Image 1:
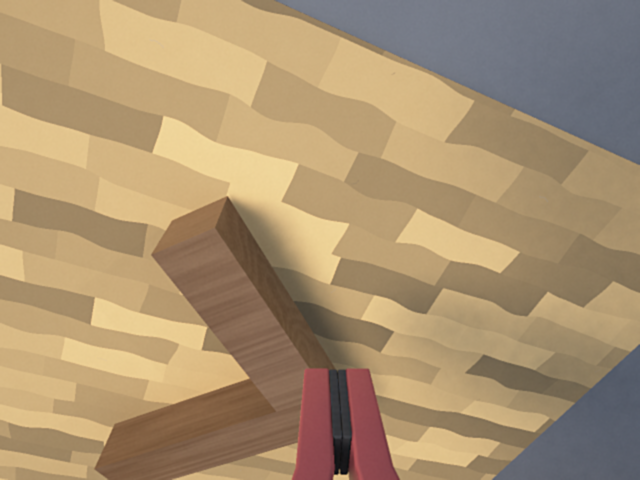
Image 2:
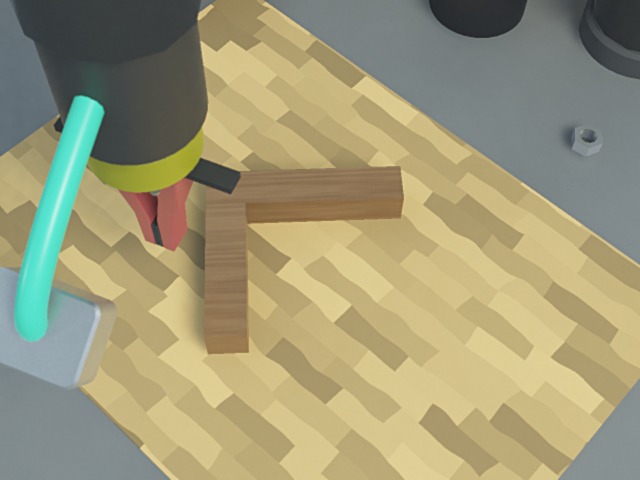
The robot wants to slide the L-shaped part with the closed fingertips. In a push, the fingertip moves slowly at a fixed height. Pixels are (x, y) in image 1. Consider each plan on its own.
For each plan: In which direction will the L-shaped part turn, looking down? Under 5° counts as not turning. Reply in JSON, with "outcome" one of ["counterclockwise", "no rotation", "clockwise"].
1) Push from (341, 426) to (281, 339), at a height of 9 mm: {"outcome": "counterclockwise"}
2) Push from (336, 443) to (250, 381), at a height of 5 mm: {"outcome": "no rotation"}
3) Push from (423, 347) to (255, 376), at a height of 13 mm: {"outcome": "no rotation"}
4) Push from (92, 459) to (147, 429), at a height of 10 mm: {"outcome": "no rotation"}
